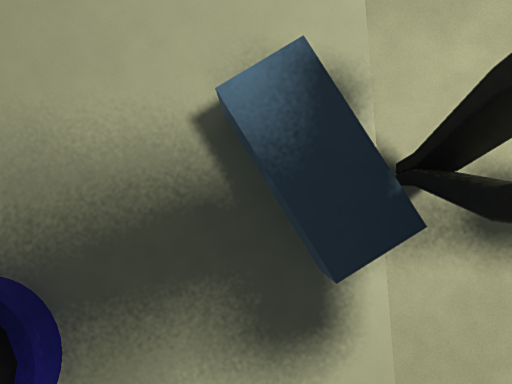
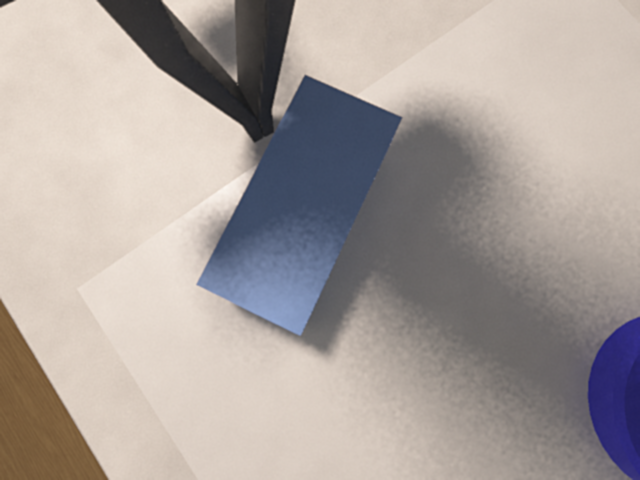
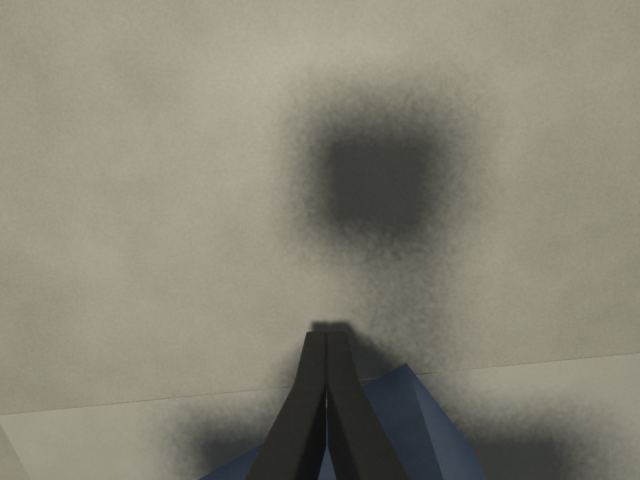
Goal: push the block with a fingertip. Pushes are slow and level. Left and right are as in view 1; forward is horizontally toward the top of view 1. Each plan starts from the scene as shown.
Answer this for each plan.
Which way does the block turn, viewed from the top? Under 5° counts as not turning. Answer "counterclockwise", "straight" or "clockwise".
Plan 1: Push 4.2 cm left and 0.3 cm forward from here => clockwise
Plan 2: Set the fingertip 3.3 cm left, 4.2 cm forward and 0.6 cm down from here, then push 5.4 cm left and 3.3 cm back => counterclockwise
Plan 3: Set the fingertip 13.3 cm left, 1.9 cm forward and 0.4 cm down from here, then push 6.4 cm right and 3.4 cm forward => clockwise
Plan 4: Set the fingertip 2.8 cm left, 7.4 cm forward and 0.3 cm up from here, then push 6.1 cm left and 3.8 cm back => counterclockwise
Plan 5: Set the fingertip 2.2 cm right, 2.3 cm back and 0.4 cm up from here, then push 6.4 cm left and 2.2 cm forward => clockwise
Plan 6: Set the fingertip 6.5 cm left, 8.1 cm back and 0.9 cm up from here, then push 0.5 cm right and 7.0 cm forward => counterclockwise
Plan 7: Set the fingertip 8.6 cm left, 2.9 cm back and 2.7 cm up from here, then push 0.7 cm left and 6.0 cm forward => clockwise
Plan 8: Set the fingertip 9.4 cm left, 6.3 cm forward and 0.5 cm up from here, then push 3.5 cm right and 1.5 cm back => clockwise
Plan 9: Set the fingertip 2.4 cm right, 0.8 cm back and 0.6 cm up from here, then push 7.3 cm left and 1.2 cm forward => clockwise
